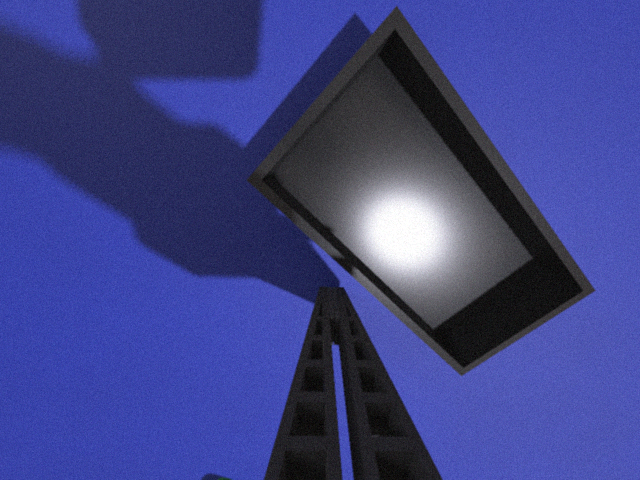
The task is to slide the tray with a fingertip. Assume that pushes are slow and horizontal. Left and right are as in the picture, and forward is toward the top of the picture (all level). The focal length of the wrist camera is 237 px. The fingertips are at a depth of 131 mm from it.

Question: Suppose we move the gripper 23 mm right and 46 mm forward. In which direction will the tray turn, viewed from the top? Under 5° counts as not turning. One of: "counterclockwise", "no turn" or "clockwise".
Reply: clockwise
